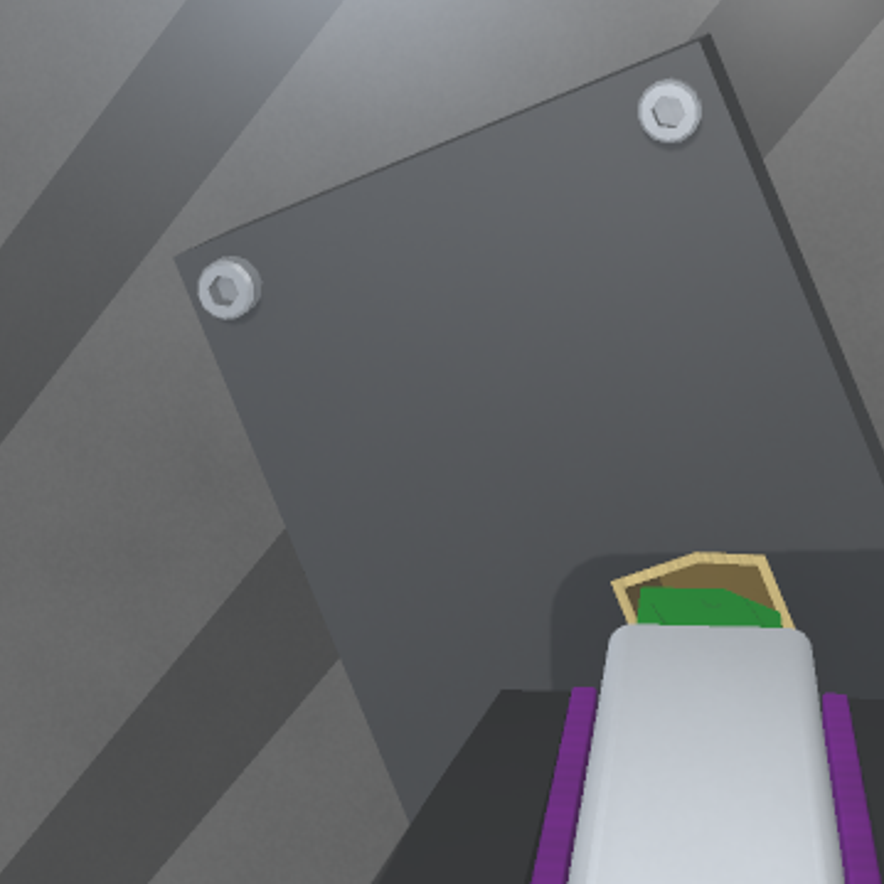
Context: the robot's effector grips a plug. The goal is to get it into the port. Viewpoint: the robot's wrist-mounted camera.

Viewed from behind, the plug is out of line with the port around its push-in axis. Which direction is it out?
Clockwise
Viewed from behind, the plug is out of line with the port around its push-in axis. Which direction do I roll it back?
Counterclockwise
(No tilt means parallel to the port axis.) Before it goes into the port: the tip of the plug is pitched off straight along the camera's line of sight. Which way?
Away from the lens
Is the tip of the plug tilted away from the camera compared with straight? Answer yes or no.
yes
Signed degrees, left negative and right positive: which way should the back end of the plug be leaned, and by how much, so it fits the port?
-5°
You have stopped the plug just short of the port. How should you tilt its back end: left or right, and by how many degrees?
Left, 5°
